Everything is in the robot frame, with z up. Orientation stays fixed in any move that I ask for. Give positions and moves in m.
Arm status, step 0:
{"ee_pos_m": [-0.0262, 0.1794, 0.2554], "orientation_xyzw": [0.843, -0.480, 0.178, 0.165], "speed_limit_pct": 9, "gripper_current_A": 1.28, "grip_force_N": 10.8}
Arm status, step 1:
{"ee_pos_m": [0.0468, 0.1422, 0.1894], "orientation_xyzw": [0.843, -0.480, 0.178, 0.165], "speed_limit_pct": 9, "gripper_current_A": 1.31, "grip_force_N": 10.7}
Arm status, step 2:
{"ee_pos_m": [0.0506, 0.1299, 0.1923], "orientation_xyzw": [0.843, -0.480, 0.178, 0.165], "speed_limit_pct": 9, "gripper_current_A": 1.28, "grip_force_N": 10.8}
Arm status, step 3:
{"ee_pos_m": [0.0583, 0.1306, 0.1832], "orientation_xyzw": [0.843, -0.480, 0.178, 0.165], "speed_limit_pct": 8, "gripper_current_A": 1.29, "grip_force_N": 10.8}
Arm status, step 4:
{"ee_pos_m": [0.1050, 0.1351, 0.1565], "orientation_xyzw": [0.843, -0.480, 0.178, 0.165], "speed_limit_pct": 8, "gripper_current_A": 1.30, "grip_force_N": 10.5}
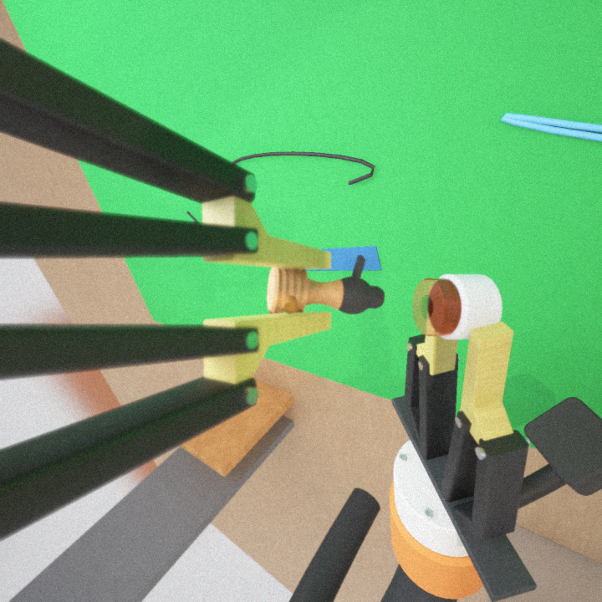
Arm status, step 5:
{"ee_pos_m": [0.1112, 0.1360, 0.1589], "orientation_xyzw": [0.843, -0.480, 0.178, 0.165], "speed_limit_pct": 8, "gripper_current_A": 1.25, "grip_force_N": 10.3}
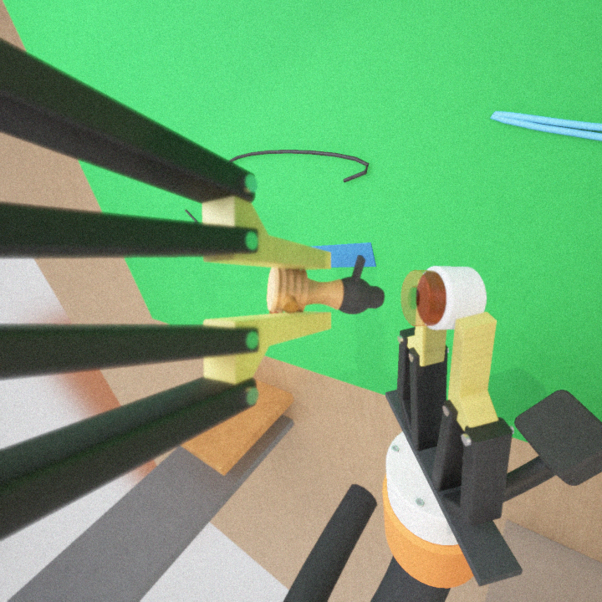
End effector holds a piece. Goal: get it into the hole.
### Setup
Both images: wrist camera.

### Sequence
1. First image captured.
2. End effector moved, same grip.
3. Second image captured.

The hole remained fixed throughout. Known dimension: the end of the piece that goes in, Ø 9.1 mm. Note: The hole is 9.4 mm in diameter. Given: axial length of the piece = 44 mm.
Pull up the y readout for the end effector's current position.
0.1360
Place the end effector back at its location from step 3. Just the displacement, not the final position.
[-0.0529, -0.0054, 0.0243]
